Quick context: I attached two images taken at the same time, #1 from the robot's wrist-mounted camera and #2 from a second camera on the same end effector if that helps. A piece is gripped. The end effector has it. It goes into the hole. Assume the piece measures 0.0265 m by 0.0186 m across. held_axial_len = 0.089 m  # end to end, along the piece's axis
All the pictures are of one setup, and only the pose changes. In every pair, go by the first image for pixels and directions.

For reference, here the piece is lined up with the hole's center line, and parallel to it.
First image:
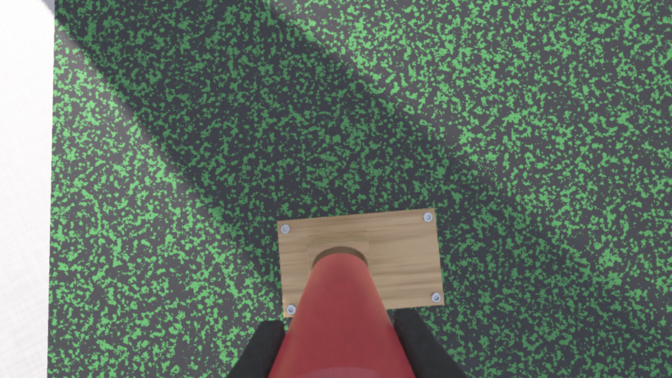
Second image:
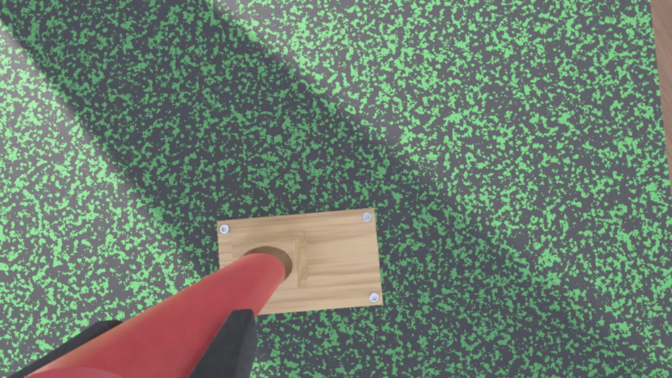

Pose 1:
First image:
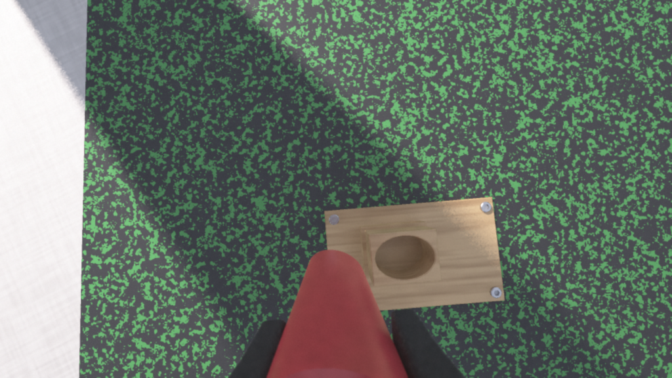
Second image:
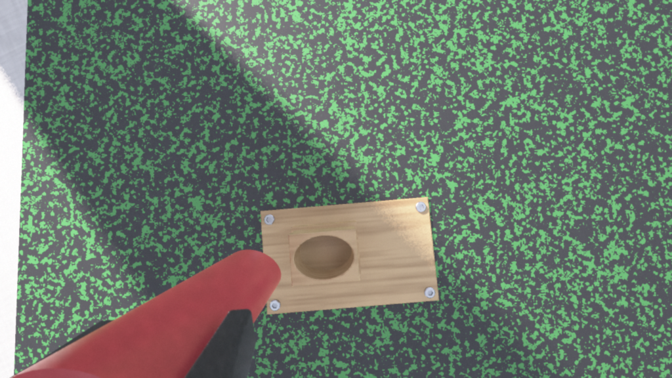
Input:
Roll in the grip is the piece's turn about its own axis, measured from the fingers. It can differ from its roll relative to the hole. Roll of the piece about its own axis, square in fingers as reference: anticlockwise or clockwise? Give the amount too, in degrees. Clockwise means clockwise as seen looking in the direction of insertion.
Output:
24° clockwise
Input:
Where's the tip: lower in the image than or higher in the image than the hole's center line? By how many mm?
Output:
5.8 mm lower
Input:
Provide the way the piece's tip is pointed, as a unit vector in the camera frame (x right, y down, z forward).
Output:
[-0.02, 0.04, 1.00]
